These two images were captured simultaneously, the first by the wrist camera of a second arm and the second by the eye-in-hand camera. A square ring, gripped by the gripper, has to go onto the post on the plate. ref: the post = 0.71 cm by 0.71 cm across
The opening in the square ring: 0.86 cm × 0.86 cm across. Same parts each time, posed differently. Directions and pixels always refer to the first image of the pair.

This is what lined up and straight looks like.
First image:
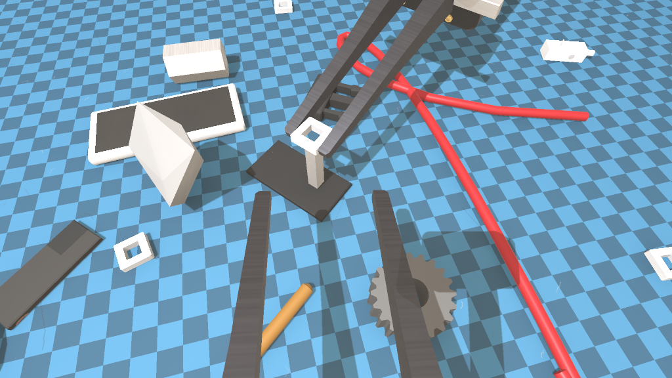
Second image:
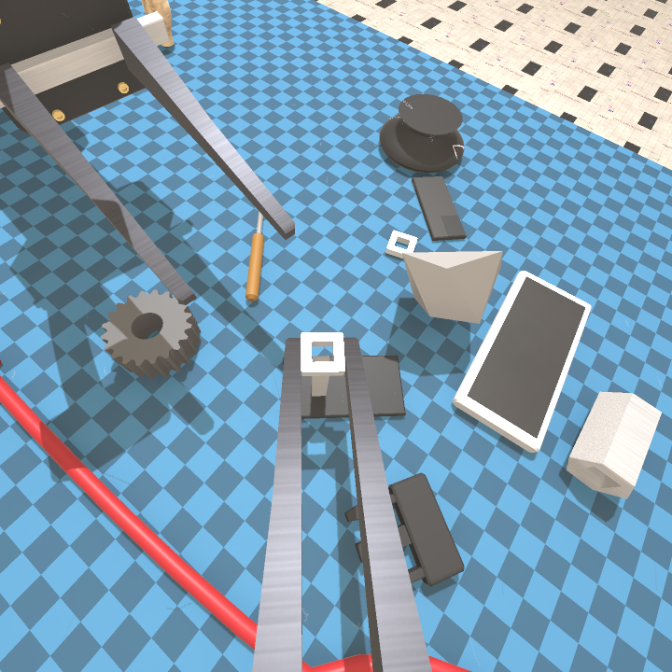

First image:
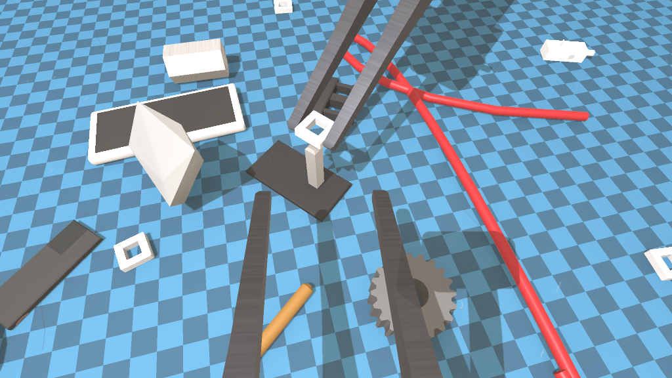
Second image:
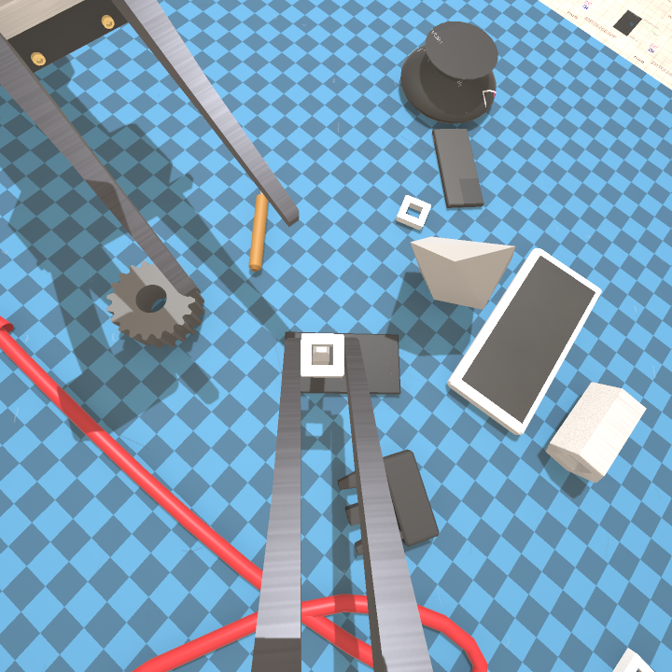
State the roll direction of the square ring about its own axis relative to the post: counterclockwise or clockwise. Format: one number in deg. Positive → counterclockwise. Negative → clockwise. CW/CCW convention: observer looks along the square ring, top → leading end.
0
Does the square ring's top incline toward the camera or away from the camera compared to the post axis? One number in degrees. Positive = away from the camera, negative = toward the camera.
-1
